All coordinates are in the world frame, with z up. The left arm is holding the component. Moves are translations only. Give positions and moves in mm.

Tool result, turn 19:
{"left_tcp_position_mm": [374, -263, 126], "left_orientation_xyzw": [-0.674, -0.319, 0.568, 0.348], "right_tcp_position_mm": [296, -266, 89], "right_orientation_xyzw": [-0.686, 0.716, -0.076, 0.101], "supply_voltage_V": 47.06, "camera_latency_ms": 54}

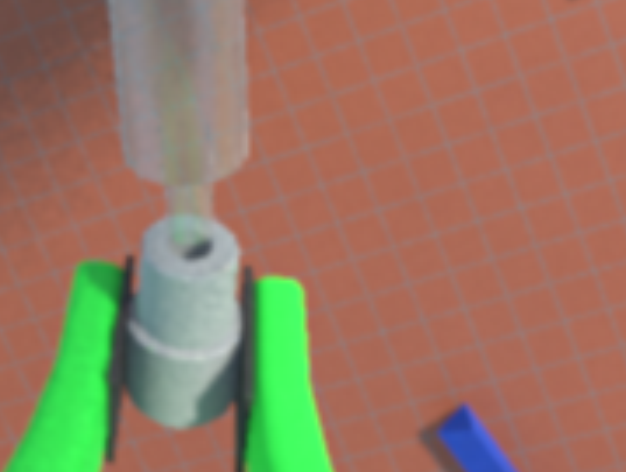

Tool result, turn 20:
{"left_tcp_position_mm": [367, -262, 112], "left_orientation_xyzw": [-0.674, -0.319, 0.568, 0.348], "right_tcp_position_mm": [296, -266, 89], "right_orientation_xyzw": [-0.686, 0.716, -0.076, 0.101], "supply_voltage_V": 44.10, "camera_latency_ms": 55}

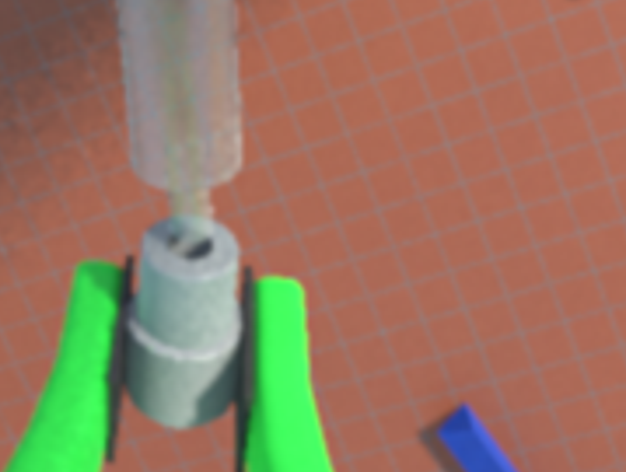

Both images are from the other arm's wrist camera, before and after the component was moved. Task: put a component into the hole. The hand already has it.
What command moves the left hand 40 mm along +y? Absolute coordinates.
[367, -222, 112]

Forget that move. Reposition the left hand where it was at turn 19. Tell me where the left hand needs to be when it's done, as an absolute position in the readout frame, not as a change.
[374, -263, 126]

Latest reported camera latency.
55 ms
